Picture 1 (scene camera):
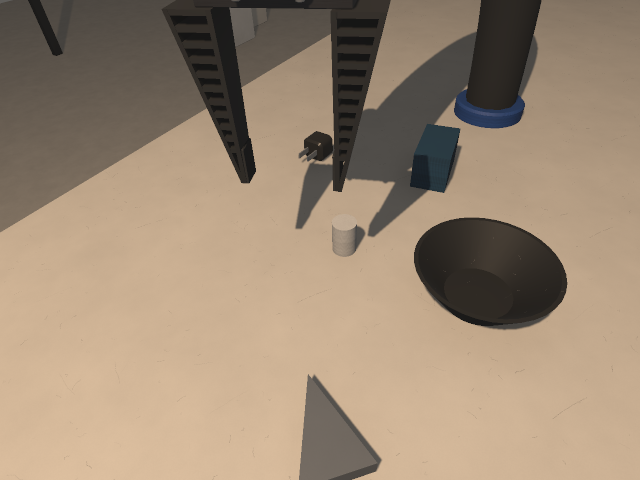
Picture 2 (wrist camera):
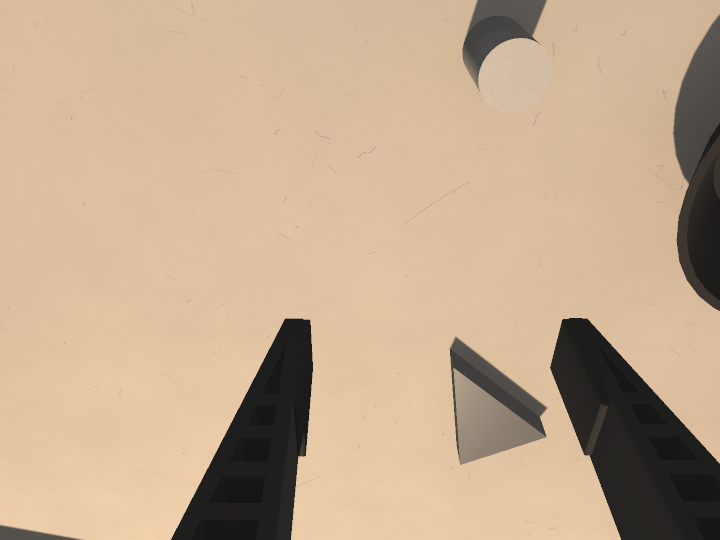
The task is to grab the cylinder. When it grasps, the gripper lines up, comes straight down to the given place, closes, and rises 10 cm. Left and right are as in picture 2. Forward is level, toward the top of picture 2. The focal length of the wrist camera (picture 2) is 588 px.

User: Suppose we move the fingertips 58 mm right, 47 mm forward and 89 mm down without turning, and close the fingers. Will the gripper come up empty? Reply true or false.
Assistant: true

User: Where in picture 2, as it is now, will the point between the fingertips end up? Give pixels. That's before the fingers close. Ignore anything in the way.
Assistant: [589, 56]

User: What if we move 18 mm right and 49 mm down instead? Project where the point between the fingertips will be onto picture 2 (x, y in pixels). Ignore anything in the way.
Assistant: [474, 241]

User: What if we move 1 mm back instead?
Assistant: [433, 346]

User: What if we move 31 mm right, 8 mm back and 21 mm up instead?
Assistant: [577, 431]

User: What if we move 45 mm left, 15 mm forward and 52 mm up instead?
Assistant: [197, 486]

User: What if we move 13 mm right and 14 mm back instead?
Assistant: [479, 383]

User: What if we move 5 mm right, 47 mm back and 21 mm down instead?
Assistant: [431, 411]

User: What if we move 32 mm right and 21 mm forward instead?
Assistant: [579, 275]

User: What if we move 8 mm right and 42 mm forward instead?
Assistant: [487, 190]
